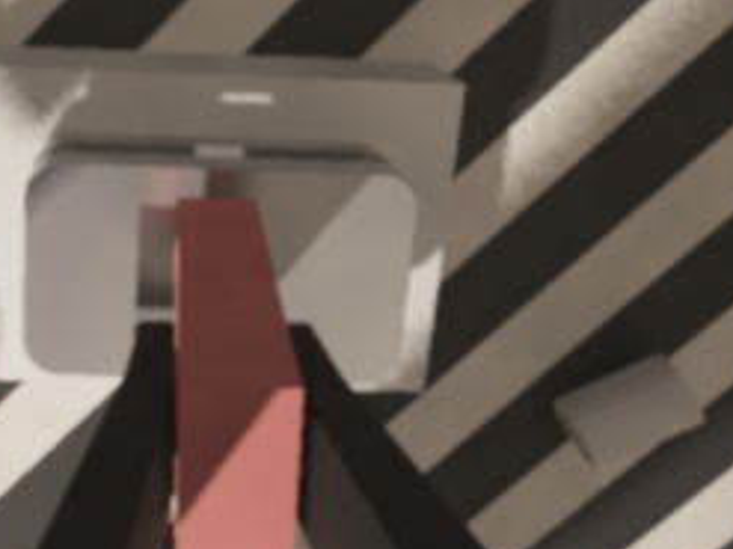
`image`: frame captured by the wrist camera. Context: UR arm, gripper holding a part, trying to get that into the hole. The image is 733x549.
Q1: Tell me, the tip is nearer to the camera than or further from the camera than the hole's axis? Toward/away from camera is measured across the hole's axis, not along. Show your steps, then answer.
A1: Tip at [214, 267], hole at [175, 274]
Gap along the axis ≈ 7.1 mm
Pushed straight in, it lands at [211, 254]
Its miss has a component of 14.2 px nearer to the camera
Scale that way ≈ 4.2 px/mm
Offset = 14.2 / 4.2 = 3.4 mm
So: nearer

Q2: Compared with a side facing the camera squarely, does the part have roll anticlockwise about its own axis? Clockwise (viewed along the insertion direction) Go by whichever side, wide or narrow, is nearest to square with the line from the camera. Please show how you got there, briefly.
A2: Across its tip, its midline runs from [175, 267] to [253, 268]
Square to the camera, that would run from [175, 271] to [253, 264]
So it's rolled about 7° clockwise
So: no

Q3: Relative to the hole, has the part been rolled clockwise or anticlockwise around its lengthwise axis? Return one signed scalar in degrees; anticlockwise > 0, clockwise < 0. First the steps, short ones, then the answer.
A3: Across its tip, its midline runs from [175, 267] to [253, 268]
Matched to the hole, that would run from [175, 265] to [253, 269]
So it's rolled about 2° anticlockwise
So: 2

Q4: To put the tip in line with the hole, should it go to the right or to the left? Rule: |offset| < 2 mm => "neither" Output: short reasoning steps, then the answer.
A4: Tip at [214, 267], hole at [175, 274]
Gap along the axis ≈ 7.1 mm
Pushed straight in, it lands at [211, 254]
Its miss has a component of 39.2 px to the right
Scale that way ≈ 4.56 px/mm
Offset = 39.2 / 4.56 = 8.6 mm
So: left

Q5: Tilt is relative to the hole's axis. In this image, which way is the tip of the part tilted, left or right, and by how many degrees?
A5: Right, 3 degrees
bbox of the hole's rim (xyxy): [133, 204, 218, 340]
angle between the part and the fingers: 3°
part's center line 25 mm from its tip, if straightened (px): [226, 324]
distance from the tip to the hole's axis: 9.2 mm
